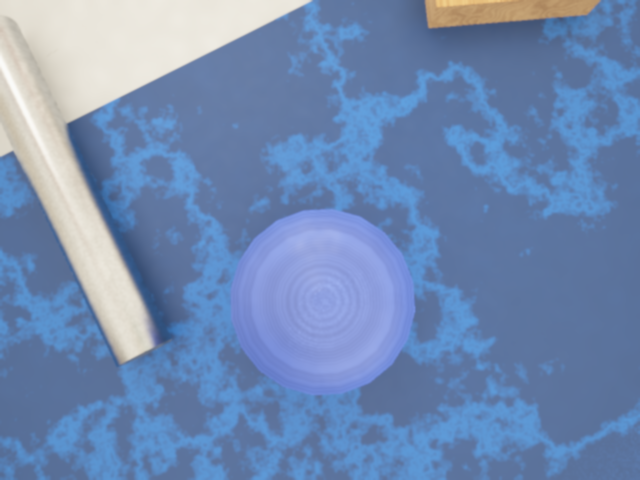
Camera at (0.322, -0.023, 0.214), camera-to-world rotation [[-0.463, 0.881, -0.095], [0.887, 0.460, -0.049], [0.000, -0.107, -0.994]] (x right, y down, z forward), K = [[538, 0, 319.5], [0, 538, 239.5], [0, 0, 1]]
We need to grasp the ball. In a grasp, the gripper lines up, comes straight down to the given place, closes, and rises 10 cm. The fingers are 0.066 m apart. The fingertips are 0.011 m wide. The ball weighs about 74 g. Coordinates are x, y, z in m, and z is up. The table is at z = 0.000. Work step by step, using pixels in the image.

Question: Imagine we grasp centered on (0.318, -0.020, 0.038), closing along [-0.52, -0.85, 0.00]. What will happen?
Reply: Open fingertips: (281, 206) and (385, 380)
Their height above the table: 0.038 m
Way in: clear.
The fingers overlap it by 0.024 m from their tips.
Width at the pads: 0.059 m
Once gripped, the pads press on it about 10° from head-on.
Weight: about 74 g
Center of mass: (322, 300), 0.004 m horizontally from the middle of where it's gripped
The pads can hold that.
Answer: It's held firmly, and lifts cleanly.
